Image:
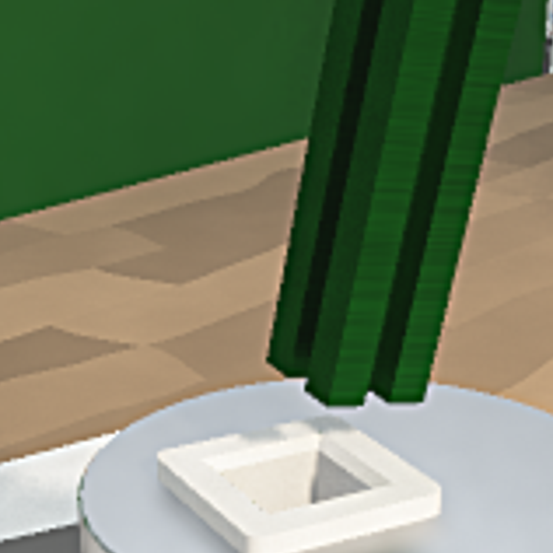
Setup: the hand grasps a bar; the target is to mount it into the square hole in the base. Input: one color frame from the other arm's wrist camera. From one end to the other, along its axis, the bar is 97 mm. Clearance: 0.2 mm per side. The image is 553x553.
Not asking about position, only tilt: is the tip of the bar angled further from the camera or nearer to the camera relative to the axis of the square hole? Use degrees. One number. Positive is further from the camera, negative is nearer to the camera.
-1.7
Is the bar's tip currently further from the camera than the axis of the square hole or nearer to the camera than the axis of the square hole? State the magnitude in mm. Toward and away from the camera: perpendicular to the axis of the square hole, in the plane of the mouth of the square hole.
further, 6.9 mm
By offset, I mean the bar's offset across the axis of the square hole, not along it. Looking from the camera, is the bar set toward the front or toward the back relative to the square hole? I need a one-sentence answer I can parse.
It is set toward the back.
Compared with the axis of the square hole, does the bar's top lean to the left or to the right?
right
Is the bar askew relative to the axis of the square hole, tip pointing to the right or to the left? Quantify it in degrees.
left, 10.0 deg
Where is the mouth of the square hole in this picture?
(296, 471)
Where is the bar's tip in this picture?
(344, 382)
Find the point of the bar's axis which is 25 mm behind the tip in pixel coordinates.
(374, 241)
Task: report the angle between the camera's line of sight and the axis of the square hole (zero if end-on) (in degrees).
64.6 deg
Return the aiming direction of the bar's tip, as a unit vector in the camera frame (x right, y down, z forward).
[-0.18, 0.87, 0.46]
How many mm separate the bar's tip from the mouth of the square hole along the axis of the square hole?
13.9 mm
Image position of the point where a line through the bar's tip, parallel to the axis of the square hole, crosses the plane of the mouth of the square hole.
(342, 455)
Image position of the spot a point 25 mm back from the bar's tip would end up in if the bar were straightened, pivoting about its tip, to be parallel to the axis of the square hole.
(348, 239)
